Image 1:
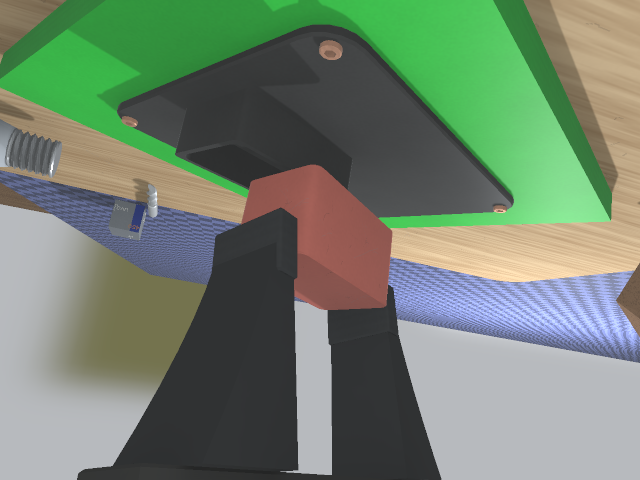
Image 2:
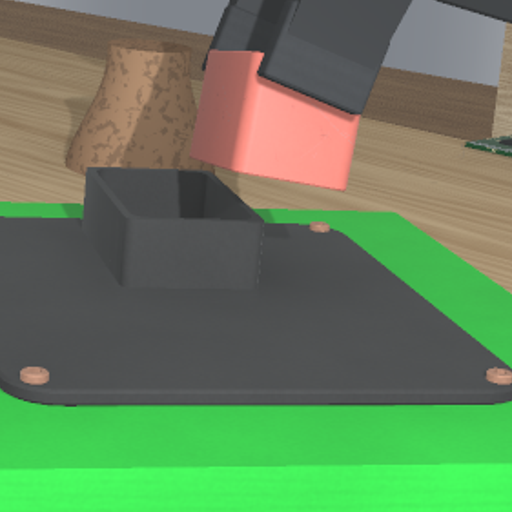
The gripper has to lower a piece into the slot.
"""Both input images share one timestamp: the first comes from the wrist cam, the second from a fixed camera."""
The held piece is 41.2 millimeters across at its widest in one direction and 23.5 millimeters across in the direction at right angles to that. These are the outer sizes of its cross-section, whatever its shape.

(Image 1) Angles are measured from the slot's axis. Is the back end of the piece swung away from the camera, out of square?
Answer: No
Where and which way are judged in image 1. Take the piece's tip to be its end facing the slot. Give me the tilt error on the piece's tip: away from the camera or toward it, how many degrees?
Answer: Away from the camera, 11°
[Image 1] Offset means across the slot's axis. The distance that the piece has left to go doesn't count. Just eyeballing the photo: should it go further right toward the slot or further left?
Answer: It should go further left.
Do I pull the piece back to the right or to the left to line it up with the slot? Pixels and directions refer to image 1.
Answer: left
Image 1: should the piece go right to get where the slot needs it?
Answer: no
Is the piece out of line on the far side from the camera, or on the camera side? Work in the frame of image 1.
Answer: On the camera side, 4.8 mm.
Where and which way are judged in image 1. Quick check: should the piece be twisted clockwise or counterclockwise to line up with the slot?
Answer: counterclockwise
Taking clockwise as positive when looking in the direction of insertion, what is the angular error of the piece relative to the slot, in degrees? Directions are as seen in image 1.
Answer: 2°
